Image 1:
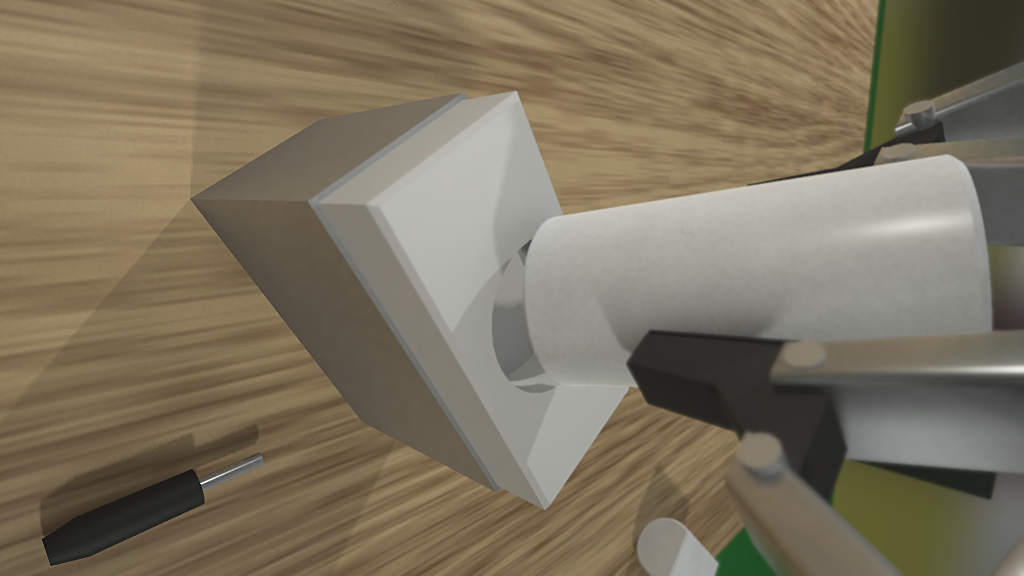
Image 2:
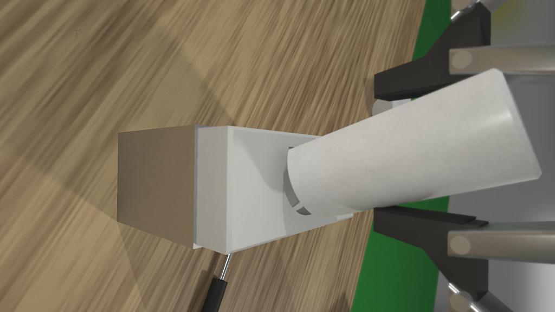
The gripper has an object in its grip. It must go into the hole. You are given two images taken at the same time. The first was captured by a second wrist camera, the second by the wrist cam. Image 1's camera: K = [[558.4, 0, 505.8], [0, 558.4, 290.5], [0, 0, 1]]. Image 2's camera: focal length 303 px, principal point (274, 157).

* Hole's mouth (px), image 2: (310, 172)
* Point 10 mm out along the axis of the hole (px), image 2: (330, 173)
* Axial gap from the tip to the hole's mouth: 6 mm
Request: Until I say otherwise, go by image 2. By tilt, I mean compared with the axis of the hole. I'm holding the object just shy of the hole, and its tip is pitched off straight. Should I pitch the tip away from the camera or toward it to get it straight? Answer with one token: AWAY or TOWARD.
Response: TOWARD
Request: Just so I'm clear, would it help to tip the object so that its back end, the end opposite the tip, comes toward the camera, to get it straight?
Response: No
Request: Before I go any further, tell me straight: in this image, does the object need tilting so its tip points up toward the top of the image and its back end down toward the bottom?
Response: Yes
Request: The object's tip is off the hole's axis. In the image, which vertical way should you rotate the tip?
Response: Up
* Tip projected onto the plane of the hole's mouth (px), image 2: (303, 174)
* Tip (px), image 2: (314, 174)
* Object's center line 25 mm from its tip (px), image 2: (370, 157)
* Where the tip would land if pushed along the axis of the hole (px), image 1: (541, 297)
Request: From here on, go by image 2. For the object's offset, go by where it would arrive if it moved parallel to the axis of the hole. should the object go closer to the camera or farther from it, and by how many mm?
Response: farther from the camera, 5 mm
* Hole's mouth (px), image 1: (549, 313)
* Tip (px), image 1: (561, 300)
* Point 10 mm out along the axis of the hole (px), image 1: (585, 320)
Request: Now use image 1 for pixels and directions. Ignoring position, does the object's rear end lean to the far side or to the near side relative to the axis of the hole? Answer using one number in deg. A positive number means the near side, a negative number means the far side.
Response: -11
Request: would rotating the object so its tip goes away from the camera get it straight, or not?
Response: yes
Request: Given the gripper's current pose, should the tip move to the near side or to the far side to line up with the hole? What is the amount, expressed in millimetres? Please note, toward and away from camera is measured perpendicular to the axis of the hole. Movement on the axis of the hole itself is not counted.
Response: 4 mm to the far side
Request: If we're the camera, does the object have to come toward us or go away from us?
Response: away from us
